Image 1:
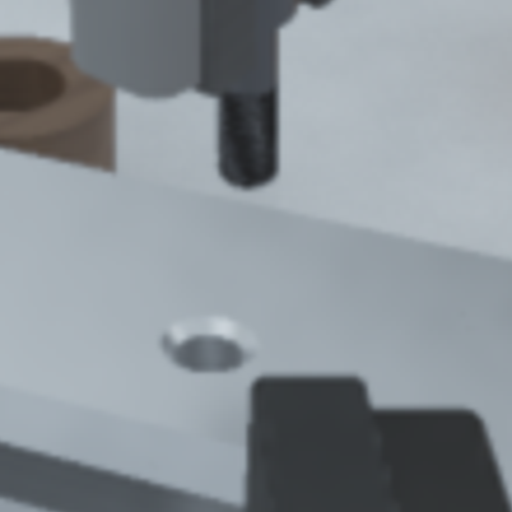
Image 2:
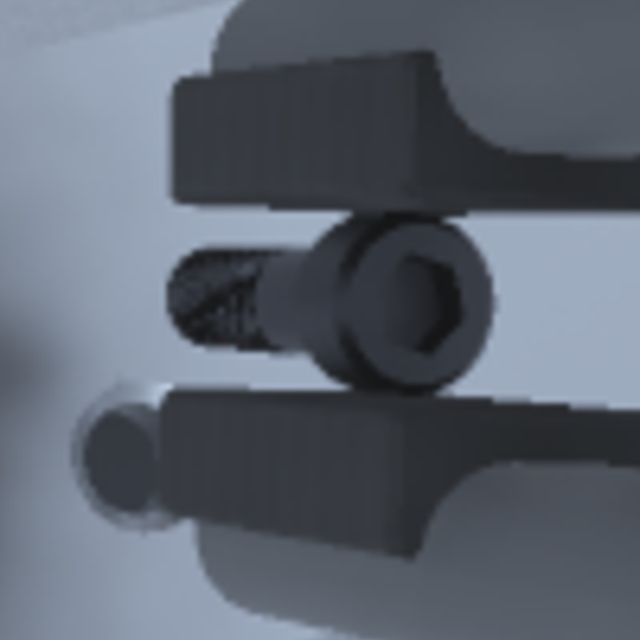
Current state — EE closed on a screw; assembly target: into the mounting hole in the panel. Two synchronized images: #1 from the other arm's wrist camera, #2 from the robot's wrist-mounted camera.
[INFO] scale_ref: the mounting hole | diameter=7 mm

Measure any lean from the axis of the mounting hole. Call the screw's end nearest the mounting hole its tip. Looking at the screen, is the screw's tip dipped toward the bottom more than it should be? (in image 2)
No

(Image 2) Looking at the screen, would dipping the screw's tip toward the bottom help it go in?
Yes

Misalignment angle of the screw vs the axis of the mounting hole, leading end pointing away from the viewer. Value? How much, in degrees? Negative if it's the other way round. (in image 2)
-1.5

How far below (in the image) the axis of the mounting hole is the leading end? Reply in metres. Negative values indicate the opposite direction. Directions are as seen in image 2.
-0.0076
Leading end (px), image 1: (248,171)
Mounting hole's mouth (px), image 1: (209,344)
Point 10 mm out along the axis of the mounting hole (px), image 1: (210,259)
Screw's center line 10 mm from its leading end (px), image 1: (247,90)
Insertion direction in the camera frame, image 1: [0.02, 0.85, 0.53]
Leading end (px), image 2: (209,297)
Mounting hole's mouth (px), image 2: (143,456)
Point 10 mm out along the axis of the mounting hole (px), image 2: (200,440)
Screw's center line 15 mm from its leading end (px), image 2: (330,301)
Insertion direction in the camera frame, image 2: [-0.31, 0.13, 0.94]
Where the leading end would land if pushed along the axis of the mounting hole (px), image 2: (120,333)
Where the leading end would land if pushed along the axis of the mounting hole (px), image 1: (244,305)

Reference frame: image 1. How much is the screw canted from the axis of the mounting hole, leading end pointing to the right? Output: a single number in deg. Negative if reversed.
1.5
